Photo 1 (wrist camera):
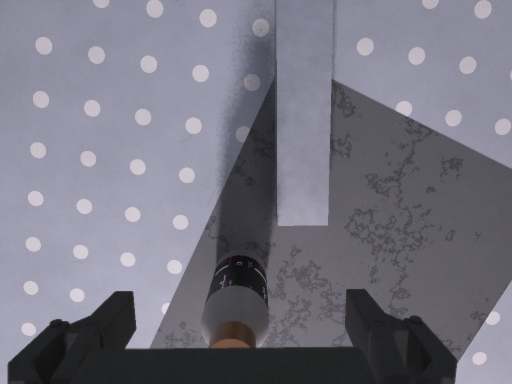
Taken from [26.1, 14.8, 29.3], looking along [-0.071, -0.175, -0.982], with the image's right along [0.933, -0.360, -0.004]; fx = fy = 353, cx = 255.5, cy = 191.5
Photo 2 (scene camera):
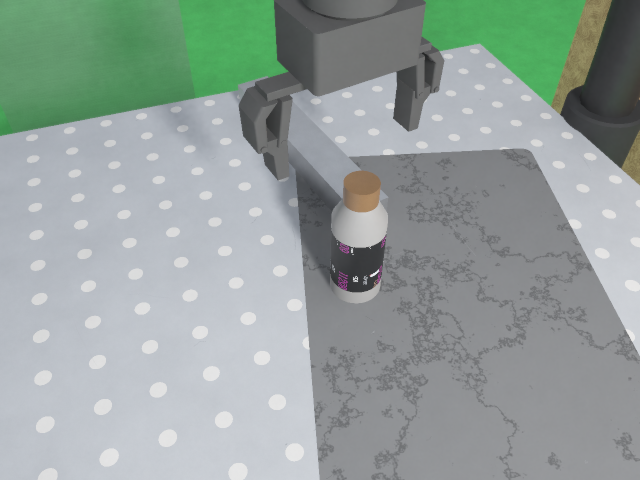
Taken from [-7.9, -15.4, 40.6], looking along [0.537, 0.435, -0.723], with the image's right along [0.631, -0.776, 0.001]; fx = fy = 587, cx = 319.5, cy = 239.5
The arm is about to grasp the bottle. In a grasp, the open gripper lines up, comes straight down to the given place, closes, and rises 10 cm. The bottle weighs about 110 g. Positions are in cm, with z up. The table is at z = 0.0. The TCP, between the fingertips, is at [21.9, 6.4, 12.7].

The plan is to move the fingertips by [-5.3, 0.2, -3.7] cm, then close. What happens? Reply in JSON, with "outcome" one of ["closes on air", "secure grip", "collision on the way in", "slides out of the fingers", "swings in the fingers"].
{"outcome": "collision on the way in"}

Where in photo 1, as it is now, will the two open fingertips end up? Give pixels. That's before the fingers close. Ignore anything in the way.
[77, 304] and [249, 302]

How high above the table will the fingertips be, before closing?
8.9 cm

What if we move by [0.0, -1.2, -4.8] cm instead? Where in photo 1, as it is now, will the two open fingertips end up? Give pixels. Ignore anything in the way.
[167, 288] and [333, 286]

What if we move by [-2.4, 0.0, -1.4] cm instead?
[105, 311] and [298, 309]

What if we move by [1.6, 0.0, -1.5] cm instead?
[171, 286] and [366, 284]

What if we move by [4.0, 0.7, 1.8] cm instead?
[195, 288] and [434, 286]

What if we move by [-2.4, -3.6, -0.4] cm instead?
[124, 378] and [322, 376]

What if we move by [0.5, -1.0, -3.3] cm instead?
[167, 294] and [345, 292]

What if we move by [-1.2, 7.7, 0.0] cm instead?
[44, 181] and [270, 178]

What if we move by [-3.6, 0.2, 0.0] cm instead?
[70, 330] and [278, 328]
